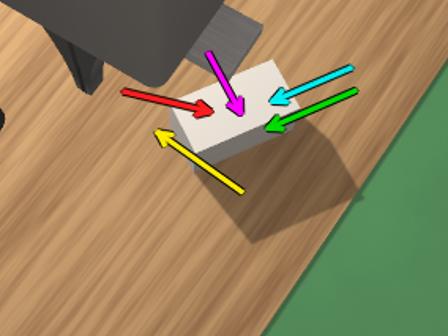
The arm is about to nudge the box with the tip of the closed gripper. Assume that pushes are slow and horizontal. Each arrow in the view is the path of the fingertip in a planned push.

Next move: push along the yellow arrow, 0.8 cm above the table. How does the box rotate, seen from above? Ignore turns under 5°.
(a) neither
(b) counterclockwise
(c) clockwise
c

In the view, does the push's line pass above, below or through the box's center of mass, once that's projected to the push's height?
Below it

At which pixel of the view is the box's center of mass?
(232, 116)

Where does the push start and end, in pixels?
From (241, 191) to (158, 132)
